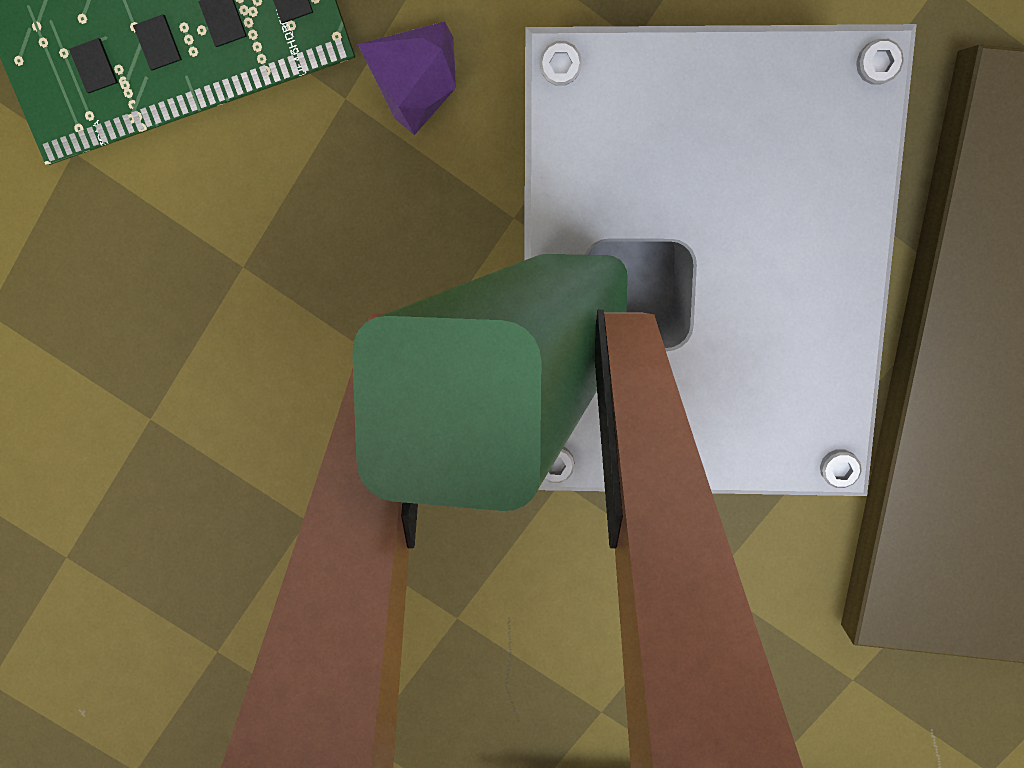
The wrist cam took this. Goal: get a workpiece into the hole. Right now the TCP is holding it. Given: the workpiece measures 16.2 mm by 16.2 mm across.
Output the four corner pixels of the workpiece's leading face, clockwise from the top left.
(525, 253), (628, 255), (624, 358), (524, 354)

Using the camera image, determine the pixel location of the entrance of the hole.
(638, 295)

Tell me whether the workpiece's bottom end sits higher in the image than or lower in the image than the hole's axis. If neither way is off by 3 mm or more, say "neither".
neither

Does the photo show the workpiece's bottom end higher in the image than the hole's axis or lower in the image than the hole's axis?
lower

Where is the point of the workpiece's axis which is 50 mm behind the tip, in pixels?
(499, 369)

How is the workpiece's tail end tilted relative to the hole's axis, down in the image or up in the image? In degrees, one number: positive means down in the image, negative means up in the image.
-1

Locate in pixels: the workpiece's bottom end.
(575, 306)

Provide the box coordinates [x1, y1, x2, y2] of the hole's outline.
[583, 241, 695, 348]

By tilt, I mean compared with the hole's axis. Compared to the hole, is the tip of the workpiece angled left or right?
Right.

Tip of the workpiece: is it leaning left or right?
Right.

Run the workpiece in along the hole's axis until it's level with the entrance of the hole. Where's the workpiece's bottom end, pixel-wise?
(574, 301)

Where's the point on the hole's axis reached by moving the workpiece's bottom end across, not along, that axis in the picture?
(640, 299)

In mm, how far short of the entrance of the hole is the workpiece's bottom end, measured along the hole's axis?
Hard to tell from nearly end-on: about 0 to 12 mm. A side view would settle it.
